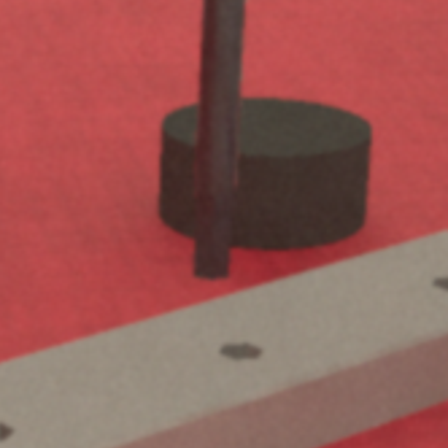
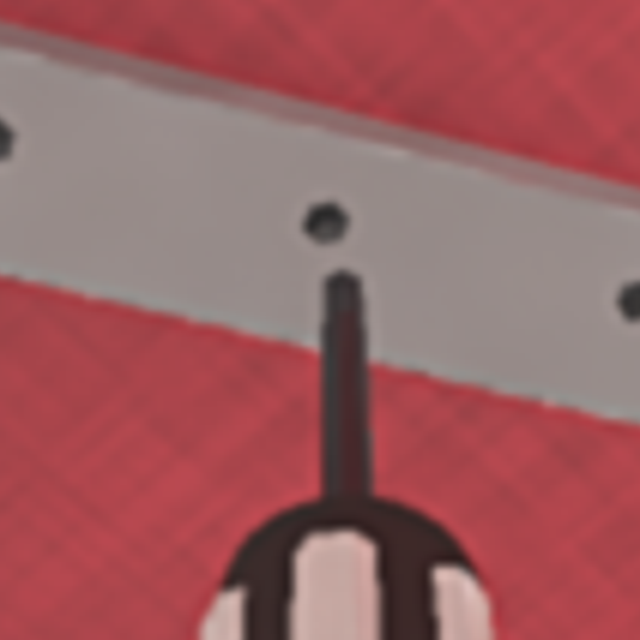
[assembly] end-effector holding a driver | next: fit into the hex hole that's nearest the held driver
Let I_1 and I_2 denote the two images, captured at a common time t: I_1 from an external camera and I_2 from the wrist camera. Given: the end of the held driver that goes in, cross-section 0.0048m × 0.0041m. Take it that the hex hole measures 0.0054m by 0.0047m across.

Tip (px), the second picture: [342, 288]
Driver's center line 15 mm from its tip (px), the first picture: [217, 145]
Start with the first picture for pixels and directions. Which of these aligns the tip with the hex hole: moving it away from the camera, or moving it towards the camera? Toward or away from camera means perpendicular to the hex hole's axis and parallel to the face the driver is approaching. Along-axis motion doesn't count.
Towards
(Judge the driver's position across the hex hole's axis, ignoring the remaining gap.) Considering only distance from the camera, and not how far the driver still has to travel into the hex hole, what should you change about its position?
Move it closer to the camera
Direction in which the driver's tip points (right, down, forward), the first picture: [-0.01, 0.95, 0.30]
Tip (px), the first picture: [210, 276]
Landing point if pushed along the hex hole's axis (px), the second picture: [333, 257]
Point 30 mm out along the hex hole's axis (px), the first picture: [254, 96]
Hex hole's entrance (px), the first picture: [240, 351]
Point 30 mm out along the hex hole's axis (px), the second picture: [359, 338]
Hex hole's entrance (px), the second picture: [326, 223]
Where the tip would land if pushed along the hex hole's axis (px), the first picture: [207, 346]
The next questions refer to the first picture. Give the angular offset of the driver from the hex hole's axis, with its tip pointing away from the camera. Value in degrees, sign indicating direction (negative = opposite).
-7
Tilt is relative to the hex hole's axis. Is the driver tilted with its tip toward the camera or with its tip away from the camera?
It's tilted 7° with its tip toward the camera.
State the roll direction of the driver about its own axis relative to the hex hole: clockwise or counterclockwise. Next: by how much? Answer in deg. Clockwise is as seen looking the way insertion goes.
Can't tell exactly from this view: probably between 3° clockwise and 27° counterclockwise. I'd look again from closer, or from another side.
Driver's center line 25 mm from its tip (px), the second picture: [345, 406]
